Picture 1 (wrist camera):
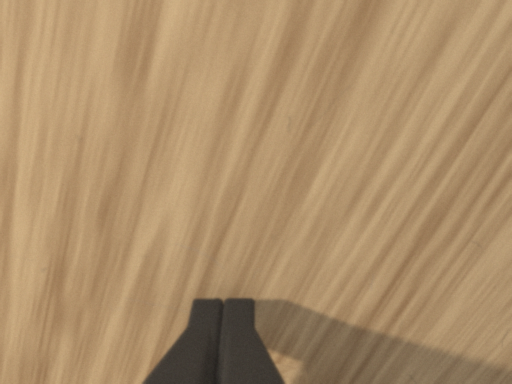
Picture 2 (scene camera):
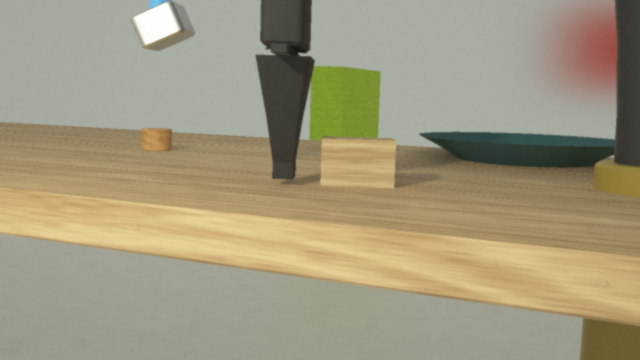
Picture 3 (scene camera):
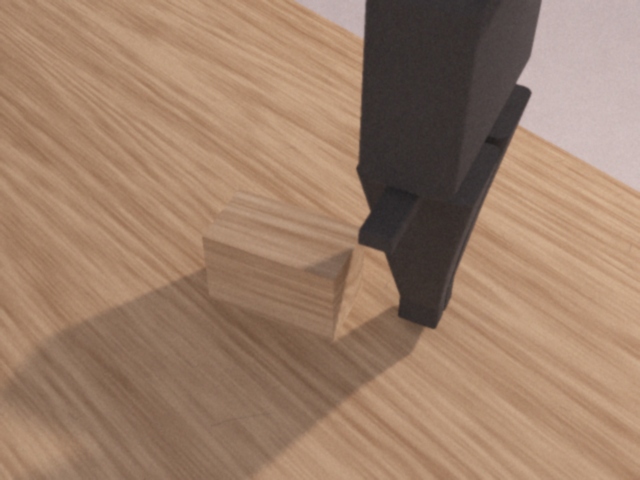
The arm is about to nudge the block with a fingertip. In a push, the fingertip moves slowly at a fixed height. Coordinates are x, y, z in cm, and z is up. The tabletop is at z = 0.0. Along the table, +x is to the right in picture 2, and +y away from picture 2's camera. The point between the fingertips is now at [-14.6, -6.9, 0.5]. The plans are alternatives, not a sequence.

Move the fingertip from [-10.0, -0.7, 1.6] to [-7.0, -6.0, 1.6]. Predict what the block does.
It slides, and turns clockwise by about 45° (seen from above).

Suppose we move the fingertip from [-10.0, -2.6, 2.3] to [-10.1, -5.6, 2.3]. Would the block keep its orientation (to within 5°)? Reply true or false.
false

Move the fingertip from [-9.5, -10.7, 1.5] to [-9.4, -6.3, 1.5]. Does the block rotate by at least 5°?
No

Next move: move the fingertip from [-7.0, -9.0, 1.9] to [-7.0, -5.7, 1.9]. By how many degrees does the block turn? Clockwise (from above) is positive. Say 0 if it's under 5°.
-44

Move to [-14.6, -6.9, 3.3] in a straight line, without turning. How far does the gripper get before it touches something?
All the way

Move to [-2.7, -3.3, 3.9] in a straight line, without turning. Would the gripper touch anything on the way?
Yes

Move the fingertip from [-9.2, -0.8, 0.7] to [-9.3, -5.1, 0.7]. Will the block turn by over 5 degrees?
No.

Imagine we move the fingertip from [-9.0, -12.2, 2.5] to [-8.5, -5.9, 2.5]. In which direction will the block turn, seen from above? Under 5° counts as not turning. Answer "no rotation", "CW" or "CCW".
CCW

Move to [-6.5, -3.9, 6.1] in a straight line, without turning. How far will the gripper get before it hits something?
About 2.2 cm

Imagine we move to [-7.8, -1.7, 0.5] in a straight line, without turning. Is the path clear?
No

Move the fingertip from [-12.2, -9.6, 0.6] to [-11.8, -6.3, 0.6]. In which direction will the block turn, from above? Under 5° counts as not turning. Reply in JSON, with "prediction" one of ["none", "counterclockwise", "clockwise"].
{"prediction": "clockwise"}

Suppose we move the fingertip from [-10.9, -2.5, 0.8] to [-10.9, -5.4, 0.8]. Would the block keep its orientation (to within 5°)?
No

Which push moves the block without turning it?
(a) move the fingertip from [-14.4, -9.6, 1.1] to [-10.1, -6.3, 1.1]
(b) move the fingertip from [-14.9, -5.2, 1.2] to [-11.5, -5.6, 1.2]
(b)
